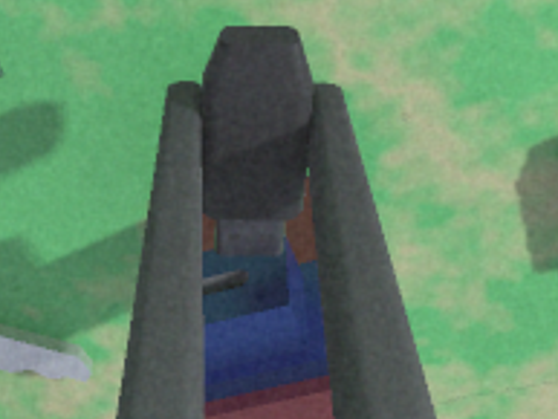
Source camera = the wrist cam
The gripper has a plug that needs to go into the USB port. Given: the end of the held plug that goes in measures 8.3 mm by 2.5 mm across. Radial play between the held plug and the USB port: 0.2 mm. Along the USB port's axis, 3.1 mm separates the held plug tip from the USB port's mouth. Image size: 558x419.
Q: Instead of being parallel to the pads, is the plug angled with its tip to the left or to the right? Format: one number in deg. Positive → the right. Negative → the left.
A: 0
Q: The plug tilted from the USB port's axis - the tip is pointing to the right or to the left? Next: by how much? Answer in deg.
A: 20° left
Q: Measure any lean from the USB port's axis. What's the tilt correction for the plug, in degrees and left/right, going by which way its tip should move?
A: 20° right
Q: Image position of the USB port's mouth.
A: (215, 284)
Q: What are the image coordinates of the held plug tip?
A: (248, 250)
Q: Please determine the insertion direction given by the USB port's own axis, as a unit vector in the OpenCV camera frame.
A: [0.34, 0.75, 0.57]
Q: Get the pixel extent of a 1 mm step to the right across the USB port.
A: 8.2
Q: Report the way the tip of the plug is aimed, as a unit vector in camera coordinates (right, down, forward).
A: [-0.01, 0.81, 0.59]
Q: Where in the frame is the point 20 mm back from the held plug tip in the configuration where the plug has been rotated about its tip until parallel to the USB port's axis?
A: (193, 128)
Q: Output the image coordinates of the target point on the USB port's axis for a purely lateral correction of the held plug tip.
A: (206, 267)
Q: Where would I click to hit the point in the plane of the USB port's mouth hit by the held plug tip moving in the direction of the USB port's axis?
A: (256, 267)
